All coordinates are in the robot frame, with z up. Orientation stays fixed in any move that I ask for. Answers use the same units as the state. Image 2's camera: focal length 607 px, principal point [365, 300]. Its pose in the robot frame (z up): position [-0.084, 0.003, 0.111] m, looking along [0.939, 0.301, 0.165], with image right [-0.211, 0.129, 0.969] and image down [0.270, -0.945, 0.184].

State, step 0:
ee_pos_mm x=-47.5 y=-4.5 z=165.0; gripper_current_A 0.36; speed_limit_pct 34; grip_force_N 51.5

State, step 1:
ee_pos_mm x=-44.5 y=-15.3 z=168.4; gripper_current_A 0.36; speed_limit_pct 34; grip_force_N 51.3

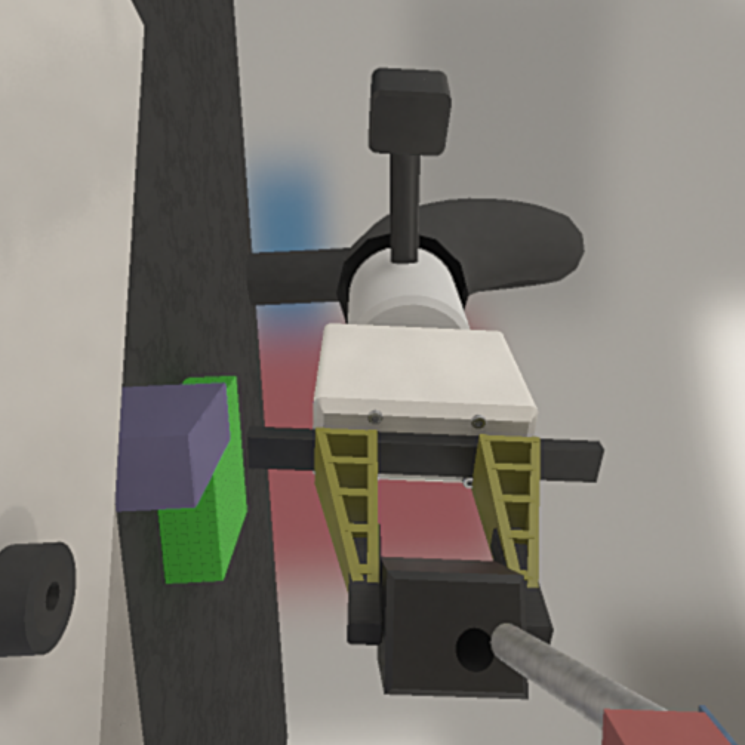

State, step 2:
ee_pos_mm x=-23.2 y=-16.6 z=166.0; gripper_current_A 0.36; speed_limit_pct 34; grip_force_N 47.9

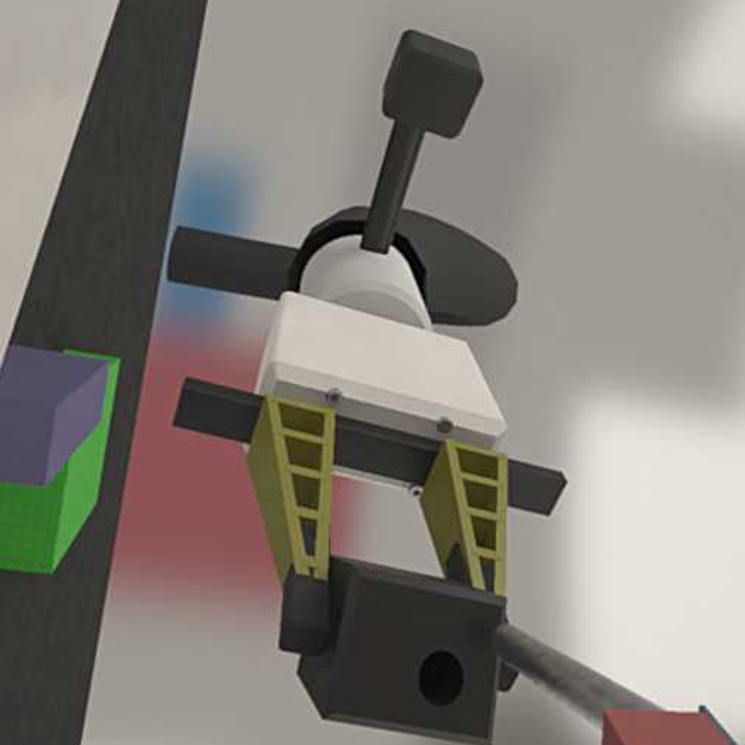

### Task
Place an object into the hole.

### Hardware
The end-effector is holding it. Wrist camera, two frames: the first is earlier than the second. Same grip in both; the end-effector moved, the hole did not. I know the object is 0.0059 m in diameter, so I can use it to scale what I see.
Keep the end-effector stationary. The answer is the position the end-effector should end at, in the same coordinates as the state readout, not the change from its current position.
x=-23.2 y=-16.6 z=166.0
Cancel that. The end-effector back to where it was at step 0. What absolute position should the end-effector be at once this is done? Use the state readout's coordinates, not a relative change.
x=-47.5 y=-4.5 z=165.0
